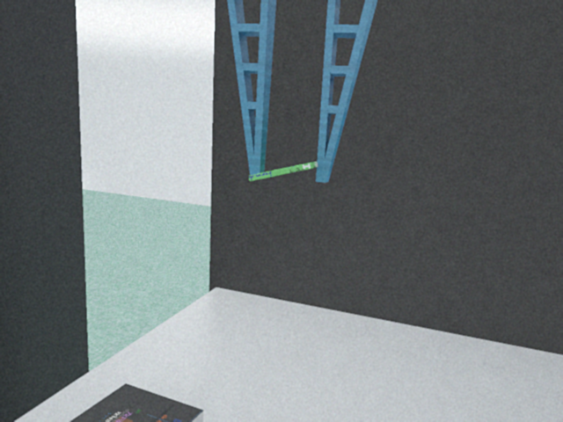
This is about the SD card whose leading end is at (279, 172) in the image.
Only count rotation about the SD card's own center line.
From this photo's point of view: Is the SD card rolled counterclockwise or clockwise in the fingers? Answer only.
counterclockwise
